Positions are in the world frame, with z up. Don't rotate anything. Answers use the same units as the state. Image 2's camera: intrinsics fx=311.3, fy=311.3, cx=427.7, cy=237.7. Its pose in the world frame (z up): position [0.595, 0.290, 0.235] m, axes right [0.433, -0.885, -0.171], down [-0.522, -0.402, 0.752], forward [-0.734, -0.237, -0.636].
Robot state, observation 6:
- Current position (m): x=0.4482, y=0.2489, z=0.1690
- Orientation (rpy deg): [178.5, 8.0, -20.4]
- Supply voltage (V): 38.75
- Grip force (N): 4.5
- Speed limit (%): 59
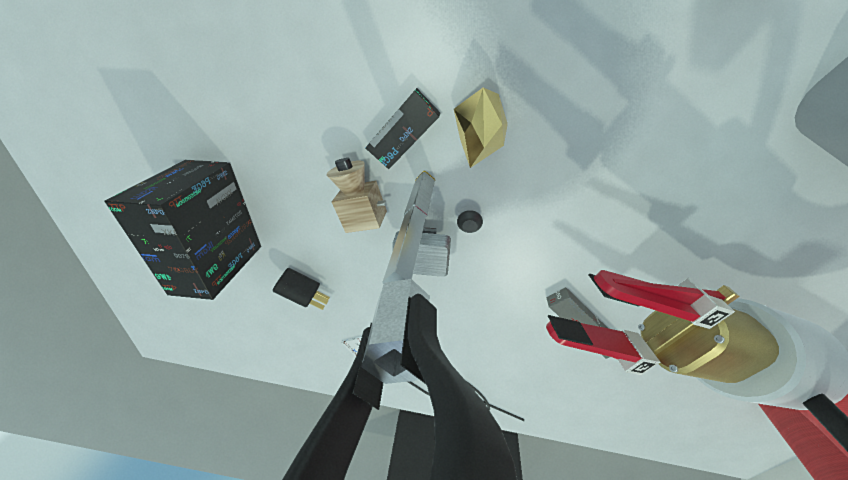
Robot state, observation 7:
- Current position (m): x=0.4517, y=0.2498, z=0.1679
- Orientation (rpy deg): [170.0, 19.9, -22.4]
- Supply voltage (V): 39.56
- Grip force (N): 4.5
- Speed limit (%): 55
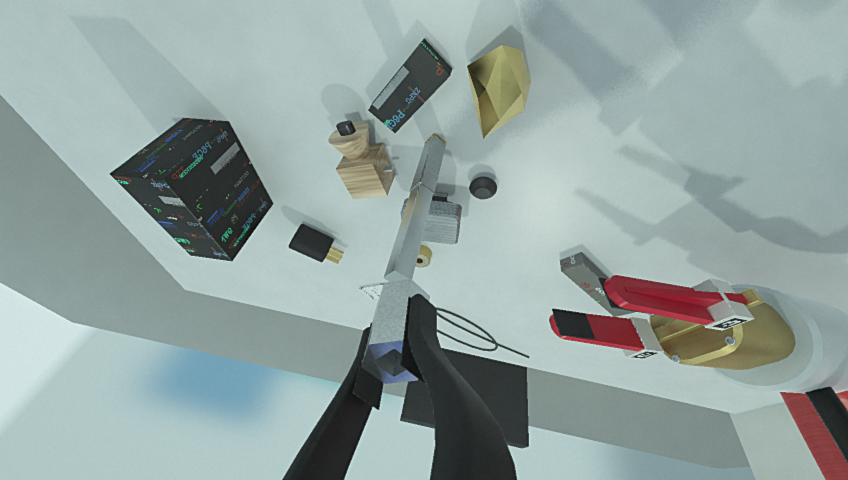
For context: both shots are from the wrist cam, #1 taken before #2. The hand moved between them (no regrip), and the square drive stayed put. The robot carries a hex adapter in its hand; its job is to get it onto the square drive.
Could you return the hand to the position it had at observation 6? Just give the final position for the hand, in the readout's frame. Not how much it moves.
x=0.4482, y=0.2489, z=0.1690
